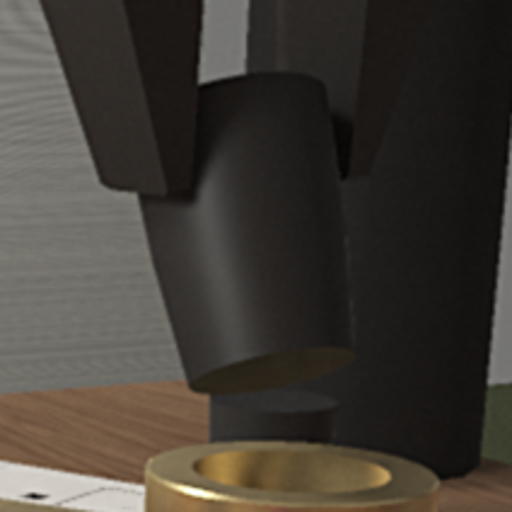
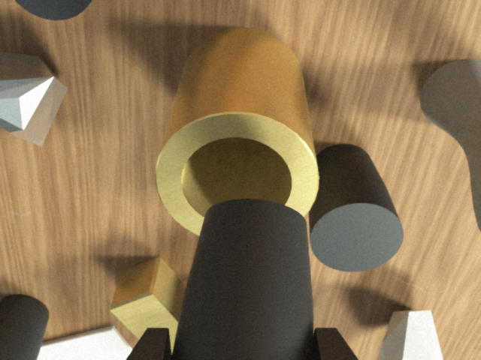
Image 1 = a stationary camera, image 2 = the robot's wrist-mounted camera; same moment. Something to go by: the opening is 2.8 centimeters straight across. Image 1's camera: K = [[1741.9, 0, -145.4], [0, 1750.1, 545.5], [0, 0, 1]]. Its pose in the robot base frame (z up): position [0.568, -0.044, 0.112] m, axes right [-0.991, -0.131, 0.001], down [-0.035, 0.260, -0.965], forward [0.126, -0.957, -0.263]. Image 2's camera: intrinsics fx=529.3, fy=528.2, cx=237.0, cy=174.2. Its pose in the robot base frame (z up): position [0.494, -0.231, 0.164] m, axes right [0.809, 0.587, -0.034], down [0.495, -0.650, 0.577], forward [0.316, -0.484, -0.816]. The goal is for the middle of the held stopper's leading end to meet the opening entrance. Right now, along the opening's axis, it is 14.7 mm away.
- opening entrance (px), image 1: [289, 470]
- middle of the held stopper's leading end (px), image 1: [271, 372]
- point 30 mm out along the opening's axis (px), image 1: [304, 261]
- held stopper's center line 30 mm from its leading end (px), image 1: [234, 170]
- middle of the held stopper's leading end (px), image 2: [255, 222]
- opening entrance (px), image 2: [236, 184]
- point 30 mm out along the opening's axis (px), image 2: [231, 270]
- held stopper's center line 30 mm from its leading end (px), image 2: [243, 357]
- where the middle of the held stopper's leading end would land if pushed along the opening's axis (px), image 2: [255, 184]
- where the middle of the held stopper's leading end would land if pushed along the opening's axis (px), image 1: [265, 474]
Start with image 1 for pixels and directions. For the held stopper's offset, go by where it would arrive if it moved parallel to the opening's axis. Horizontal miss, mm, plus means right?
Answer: -3.5 mm
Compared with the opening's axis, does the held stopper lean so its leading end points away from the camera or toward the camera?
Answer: toward
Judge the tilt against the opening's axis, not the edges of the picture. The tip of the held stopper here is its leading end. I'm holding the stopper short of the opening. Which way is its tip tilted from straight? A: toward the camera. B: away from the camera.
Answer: A
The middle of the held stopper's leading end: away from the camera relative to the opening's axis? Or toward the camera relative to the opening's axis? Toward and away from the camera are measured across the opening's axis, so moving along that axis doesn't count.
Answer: toward
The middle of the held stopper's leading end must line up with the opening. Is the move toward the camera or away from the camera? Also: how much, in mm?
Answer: away, 3.5 mm
